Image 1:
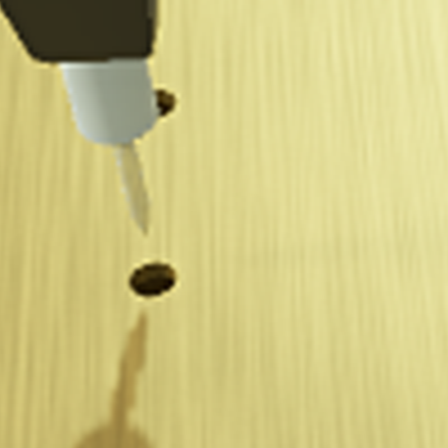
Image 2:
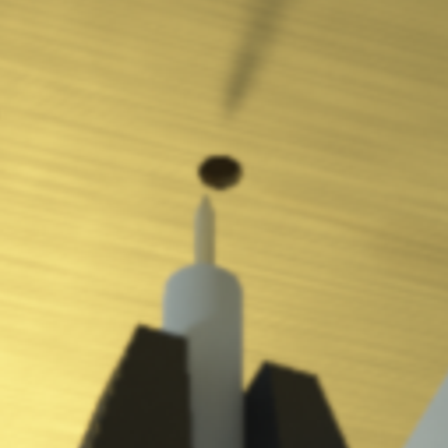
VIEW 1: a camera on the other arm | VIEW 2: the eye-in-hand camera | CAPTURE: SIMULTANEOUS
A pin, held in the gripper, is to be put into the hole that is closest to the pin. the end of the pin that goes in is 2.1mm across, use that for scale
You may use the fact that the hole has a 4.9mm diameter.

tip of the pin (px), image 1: [146, 235]
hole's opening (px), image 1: [152, 279]
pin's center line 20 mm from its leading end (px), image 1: [107, 75]
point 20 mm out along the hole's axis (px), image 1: [115, 125]
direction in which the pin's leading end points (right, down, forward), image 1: [0.07, 0.63, 0.77]
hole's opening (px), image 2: [220, 172]
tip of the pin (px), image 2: [205, 195]
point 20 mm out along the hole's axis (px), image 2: [218, 300]
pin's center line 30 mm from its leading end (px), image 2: [200, 408]
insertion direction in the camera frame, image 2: [0.00, -0.69, 0.72]
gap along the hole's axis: 0.0045 m
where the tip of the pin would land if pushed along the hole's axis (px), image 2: [206, 168]
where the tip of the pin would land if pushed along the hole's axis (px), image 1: [154, 268]
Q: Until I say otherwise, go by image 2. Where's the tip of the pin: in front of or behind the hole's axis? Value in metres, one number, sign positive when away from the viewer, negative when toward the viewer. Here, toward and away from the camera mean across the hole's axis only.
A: -0.0005
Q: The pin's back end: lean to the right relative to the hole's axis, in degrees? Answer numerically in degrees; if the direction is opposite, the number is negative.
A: 0
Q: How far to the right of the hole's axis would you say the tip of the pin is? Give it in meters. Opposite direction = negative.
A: -0.0015
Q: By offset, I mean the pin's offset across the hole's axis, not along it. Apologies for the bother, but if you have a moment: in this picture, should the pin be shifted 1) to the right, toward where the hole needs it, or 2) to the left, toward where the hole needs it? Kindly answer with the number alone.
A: 1
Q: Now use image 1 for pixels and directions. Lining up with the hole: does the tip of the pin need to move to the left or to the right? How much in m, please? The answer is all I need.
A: left, 0.0004 m
